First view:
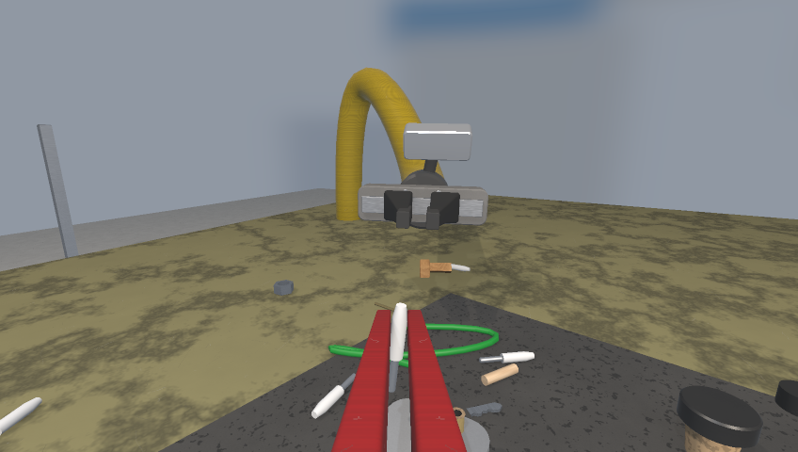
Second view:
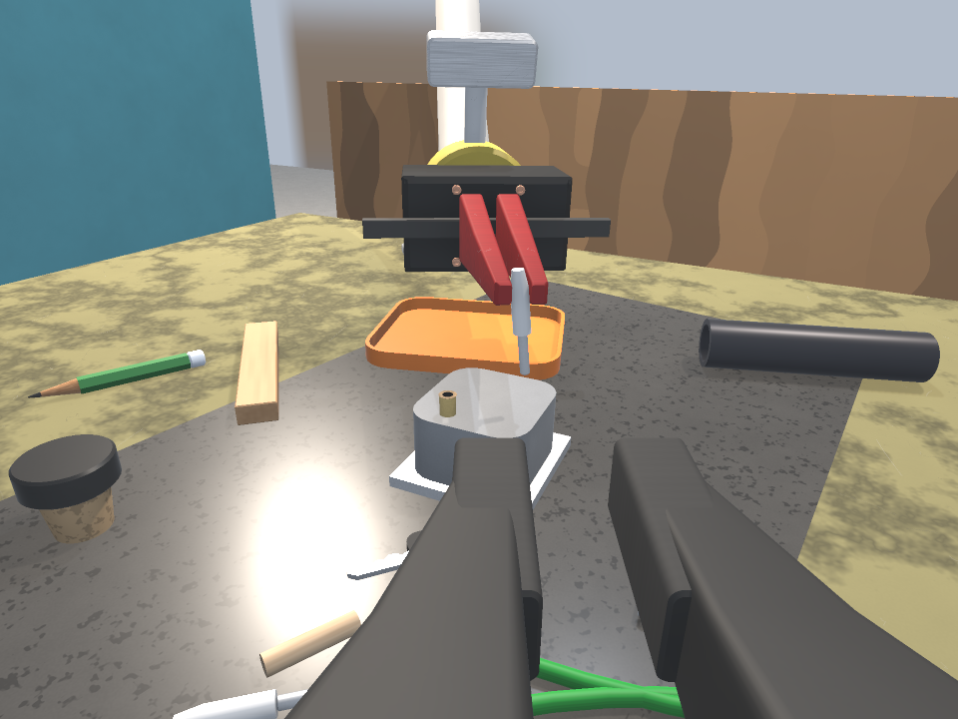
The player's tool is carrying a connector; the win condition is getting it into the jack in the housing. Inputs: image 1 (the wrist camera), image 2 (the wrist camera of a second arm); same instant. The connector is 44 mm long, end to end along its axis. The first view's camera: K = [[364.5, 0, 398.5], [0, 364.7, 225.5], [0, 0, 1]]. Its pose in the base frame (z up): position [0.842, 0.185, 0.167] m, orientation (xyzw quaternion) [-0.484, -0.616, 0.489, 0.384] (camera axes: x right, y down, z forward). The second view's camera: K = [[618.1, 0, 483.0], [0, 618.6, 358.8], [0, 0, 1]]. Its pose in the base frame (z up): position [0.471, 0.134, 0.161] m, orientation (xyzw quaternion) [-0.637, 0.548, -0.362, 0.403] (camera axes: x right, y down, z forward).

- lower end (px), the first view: (391, 390)
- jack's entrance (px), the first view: (457, 413)
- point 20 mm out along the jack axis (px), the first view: (458, 375)
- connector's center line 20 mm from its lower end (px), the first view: (395, 352)
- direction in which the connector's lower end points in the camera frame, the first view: [-0.11, 0.97, 0.22]
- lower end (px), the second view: (525, 373)
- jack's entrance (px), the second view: (447, 394)
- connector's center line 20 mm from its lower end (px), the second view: (521, 328)
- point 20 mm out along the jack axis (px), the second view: (447, 349)
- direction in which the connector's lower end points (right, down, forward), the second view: [0.09, 0.90, 0.42]
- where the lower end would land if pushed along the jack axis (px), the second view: (523, 395)
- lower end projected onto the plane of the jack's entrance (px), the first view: (391, 408)
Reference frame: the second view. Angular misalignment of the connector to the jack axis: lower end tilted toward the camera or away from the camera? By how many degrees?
1 degree away
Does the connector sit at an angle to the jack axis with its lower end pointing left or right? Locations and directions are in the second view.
right
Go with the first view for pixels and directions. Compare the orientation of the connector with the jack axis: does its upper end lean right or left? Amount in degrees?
6 degrees right
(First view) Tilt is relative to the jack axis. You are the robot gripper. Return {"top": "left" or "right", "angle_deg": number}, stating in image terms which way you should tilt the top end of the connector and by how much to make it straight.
{"top": "left", "angle_deg": 6}
